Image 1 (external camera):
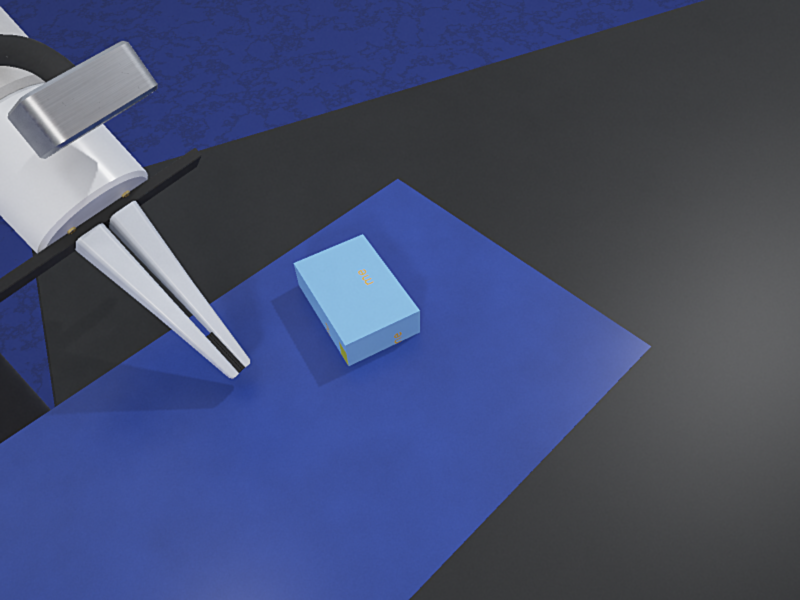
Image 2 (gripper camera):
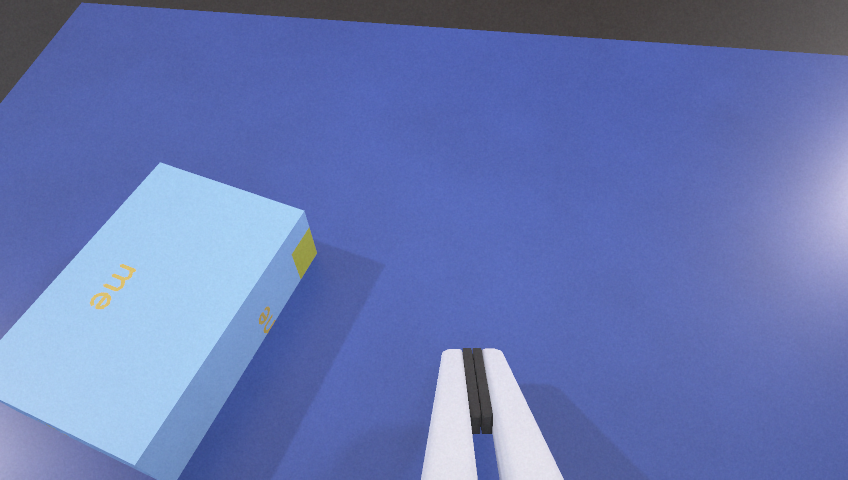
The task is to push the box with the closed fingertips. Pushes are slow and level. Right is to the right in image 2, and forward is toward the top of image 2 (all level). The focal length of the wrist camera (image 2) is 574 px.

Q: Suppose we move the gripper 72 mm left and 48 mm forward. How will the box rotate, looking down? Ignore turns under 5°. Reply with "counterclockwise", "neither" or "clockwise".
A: counterclockwise

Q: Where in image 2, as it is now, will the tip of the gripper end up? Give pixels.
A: (218, 204)

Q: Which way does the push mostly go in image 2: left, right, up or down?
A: left

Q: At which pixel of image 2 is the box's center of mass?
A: (165, 308)

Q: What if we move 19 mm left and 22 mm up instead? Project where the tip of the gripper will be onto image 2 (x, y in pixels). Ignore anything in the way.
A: (390, 315)

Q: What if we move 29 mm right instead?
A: (589, 355)

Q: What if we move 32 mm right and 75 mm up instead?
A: (731, 135)

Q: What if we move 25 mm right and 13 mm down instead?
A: (562, 374)

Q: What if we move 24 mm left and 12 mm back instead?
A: (369, 402)

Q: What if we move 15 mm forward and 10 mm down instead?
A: (468, 319)
